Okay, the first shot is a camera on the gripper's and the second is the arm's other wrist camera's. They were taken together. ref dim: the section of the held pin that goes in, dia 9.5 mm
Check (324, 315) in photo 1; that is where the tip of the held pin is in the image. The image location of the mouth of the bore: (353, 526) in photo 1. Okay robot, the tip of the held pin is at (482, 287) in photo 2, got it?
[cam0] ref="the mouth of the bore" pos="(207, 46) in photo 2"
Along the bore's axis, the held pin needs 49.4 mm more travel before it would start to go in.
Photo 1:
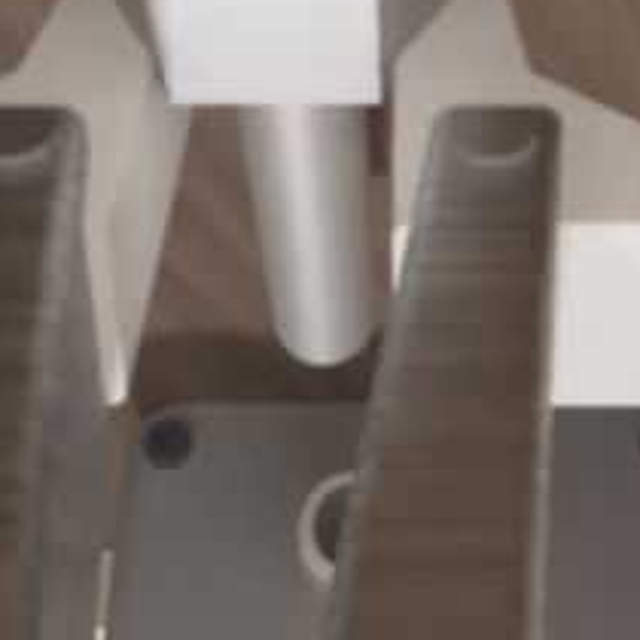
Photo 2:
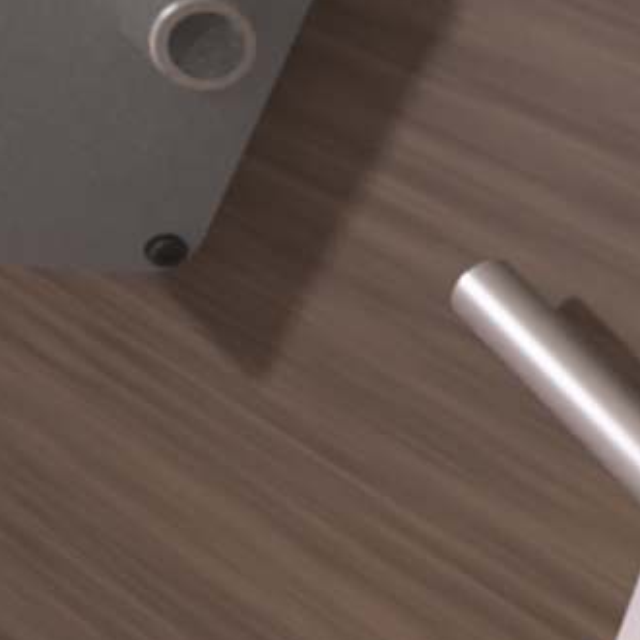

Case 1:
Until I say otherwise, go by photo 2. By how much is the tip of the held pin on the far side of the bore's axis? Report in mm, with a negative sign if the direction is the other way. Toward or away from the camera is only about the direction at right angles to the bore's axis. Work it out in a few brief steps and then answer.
Photo 2: tip at (482, 287), bore at (207, 46)
Photo 1: tip at (324, 315), bore at (353, 526)
Let g be the gap along the axis, d the offset away from photo 2's camera, and s the offset to the right in photo 2
s ≈ 3.6 mm
In photo 2 it looks 35.6 mm out along the axis: 0.65 g + 0.76 d - 0.01 s = 35.6
In photo 1 it looks -0.1 mm across the axis (right is positive): 0.6 d - 0.8 s = -0.1
Solving: g = 49.4 mm, d = 4.6 mm
Answer: 4.6
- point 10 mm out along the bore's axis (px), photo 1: (349, 501)
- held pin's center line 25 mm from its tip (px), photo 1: (310, 191)
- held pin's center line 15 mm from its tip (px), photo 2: (558, 364)
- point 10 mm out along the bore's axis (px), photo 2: (253, 93)
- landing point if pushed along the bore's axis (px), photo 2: (251, 53)
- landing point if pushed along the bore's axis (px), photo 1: (345, 476)
